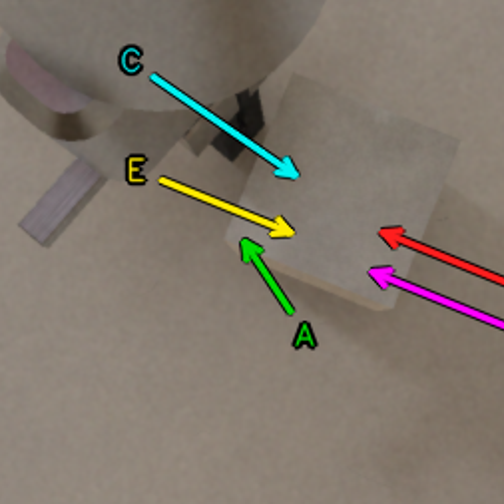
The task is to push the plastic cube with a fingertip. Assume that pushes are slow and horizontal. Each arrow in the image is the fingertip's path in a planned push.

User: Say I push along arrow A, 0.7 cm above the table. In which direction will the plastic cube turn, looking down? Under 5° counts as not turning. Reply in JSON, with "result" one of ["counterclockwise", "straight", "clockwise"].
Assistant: {"result": "clockwise"}
